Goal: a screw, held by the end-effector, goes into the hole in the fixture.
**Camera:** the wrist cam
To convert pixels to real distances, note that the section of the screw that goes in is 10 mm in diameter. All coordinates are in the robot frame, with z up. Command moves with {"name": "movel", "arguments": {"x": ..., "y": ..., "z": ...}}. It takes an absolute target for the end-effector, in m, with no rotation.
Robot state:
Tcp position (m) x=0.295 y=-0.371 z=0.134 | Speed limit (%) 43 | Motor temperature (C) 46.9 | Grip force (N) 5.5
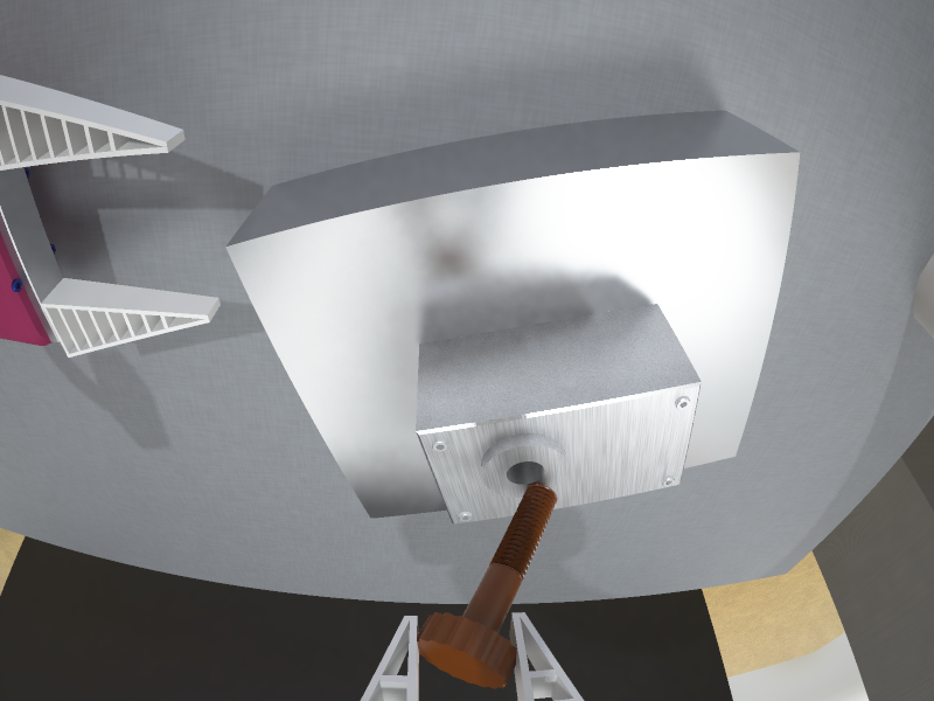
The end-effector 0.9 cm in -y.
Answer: {"name": "movel", "arguments": {"x": 0.295, "y": -0.380, "z": 0.134}}
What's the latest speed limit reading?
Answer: 43%
